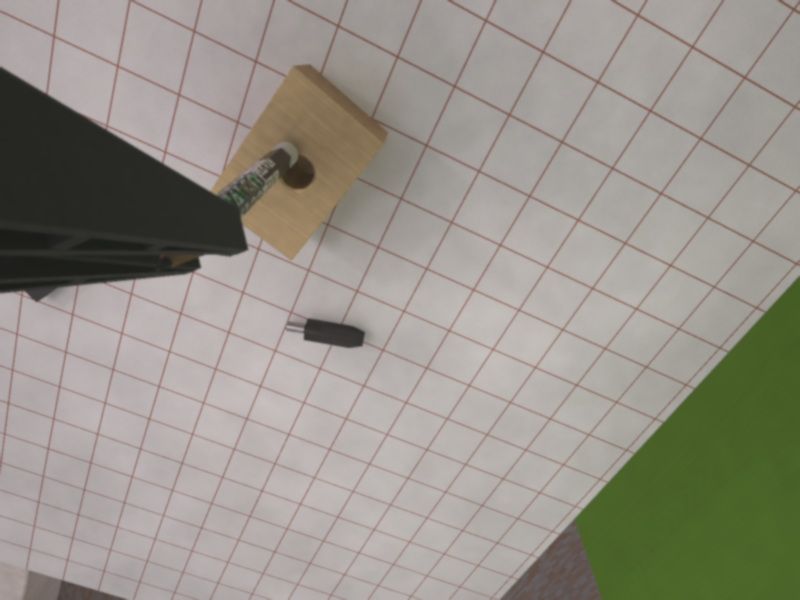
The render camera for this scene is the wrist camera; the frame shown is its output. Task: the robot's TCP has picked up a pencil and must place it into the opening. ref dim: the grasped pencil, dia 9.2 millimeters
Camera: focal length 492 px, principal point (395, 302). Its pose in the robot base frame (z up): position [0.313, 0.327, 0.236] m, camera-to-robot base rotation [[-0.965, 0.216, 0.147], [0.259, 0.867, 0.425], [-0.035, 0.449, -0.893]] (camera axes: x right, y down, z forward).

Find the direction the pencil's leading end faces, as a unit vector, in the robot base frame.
[-0.03, -0.04, -1.00]
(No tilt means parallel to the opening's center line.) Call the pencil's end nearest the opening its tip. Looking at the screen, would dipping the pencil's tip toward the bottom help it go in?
Yes
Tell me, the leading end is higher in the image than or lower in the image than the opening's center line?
higher
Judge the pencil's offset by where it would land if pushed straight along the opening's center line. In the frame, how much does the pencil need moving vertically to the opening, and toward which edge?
8.5 mm, toward the bottom edge
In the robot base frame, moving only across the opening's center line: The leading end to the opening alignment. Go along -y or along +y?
+y
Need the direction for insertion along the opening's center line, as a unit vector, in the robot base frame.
[0.00, 0.00, -1.00]
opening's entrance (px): (296, 173)
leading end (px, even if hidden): (287, 153)
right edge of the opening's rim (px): (313, 173)
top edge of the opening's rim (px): (295, 155)
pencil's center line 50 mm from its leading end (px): (247, 189)
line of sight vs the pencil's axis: 19°
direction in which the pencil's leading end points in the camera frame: [0.05, -0.49, 0.87]
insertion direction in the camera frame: [0.04, -0.45, 0.89]
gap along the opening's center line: 3.3 mm
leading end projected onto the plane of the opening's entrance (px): (289, 151)
